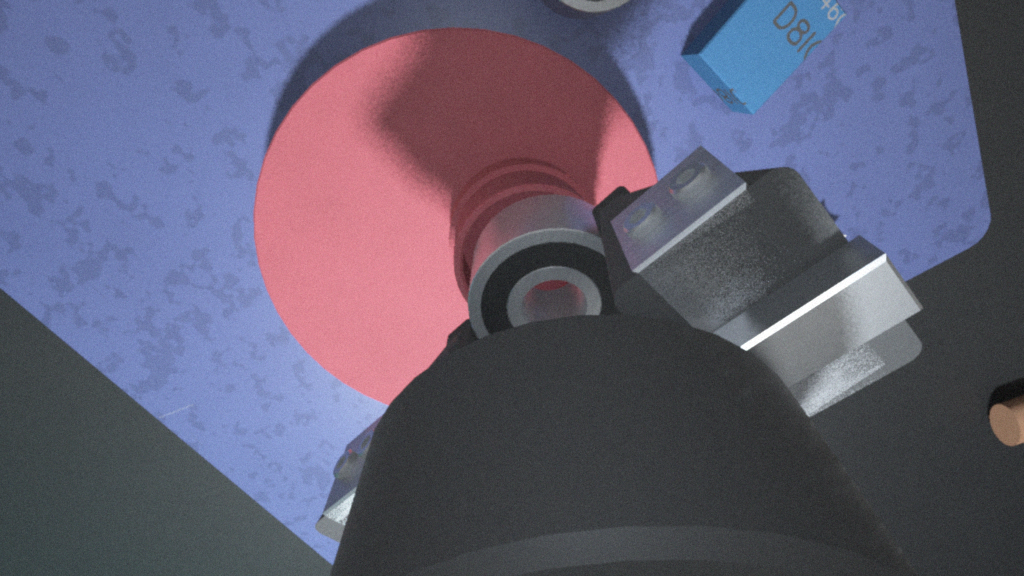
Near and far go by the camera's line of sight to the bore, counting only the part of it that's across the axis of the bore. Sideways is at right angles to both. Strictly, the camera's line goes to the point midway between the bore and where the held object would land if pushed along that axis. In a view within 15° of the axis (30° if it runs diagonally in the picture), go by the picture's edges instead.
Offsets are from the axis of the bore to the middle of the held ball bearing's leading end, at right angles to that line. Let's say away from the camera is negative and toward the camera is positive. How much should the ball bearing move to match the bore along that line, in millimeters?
-2 mm
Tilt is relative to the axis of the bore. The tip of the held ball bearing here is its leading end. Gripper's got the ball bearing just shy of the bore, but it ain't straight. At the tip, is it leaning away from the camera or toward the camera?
Toward
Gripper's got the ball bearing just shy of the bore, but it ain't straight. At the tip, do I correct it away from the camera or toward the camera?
Away
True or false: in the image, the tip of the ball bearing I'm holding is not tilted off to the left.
True
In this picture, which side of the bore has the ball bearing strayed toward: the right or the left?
It has strayed toward the right.
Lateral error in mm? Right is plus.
4 mm
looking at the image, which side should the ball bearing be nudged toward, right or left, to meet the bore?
left
